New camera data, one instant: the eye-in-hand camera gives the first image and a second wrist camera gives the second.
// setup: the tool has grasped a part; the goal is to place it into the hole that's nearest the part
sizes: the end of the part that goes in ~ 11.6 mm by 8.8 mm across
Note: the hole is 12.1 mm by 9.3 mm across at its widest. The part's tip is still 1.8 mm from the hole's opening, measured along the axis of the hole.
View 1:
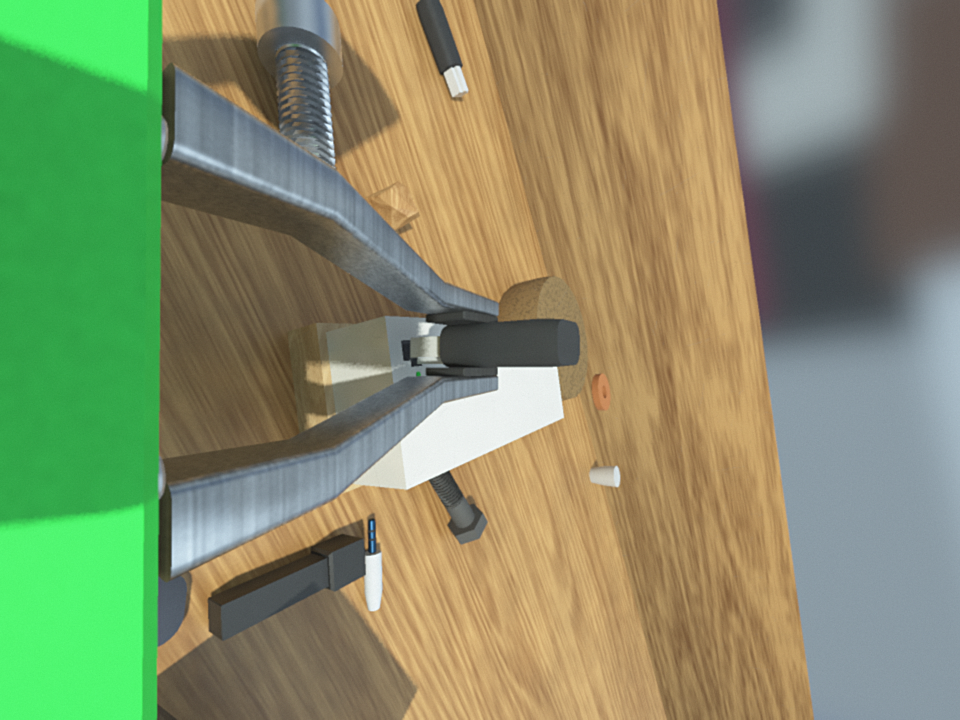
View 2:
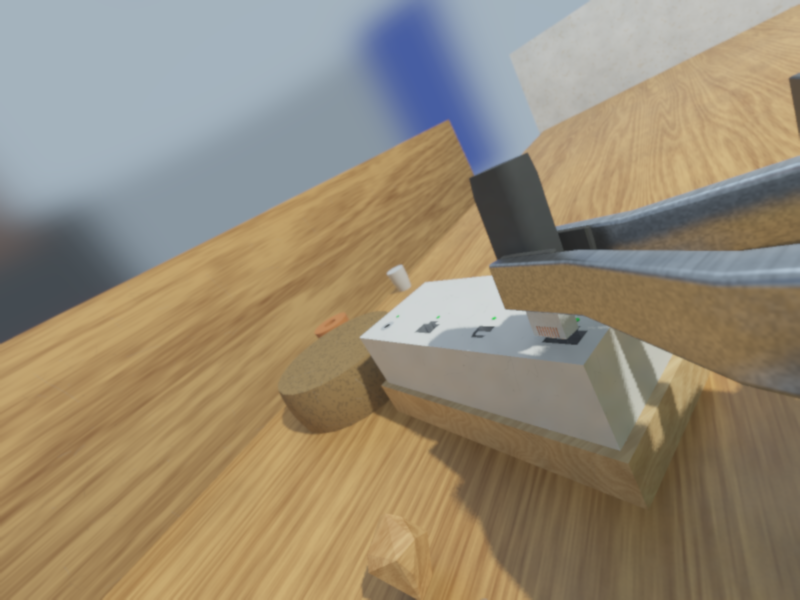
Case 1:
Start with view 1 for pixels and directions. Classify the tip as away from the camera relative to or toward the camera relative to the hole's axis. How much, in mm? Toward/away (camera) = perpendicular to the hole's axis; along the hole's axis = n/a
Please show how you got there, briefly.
View 1: tip at (422, 348), hole at (414, 350)
View 2: tip at (556, 332), hole at (564, 336)
Let g be the gap along the axis, d the offset away from view 1's camera, and s the offset downward in view 1
s ≈ -0.2 mm
In view 1 it looks 2.6 mm out along the axis: 0.72 g + 0.69 d = 2.6
In view 2 it looks -1.6 mm across the axis (right is positive): -0.83 d + 0.56 s = -1.6
Solving: g = 1.9 mm, d = 1.8 mm
=> 1.8 mm away

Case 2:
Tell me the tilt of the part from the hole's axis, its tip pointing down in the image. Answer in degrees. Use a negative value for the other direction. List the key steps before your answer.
Tip at (422, 348)
50 mm back along its center line: (556, 343)
If it were straight, that would be at (554, 323)
The difference has a component of 20.0 px down in the image
At about 3.63 px/mm, that's 20.0 / 3.63 = 5.5 mm
Its rear end leans asin(5.5 / 50) = 6° that way, so its tip points up in the image
=> -6
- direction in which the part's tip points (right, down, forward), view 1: [-0.82, 0.01, 0.57]
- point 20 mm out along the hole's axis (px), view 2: (540, 282)
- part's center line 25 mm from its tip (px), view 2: (530, 259)
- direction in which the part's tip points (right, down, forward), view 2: [0.40, 0.88, 0.24]
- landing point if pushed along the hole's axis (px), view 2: (558, 337)
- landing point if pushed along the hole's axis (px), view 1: (418, 348)

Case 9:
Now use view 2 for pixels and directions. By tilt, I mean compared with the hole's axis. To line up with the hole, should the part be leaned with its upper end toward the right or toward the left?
Its upper end should be leaned toward the left.

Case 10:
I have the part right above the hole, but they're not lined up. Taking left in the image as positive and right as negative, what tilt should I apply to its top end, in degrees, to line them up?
4°
